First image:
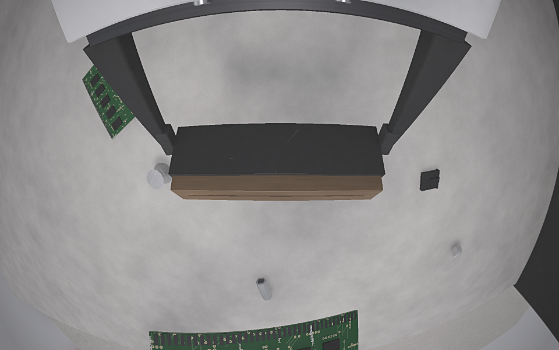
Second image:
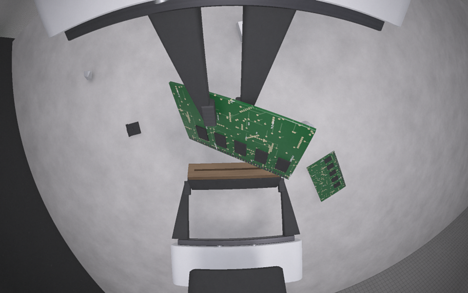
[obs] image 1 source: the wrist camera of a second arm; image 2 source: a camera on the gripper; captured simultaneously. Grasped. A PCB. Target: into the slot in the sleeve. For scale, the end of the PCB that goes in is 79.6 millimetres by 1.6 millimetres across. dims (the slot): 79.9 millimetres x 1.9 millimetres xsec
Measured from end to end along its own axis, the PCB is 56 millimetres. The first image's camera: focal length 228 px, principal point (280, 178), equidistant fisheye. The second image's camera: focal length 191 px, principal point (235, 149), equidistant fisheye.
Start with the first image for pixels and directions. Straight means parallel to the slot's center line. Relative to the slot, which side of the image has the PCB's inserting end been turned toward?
Left
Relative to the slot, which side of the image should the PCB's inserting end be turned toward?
Right
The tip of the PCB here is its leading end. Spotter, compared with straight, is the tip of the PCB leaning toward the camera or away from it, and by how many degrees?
Away from the camera, 2.5°
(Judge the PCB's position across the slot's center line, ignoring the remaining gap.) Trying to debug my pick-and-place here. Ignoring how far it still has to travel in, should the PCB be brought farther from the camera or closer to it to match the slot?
Farther
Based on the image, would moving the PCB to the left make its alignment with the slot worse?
Yes
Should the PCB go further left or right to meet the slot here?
right
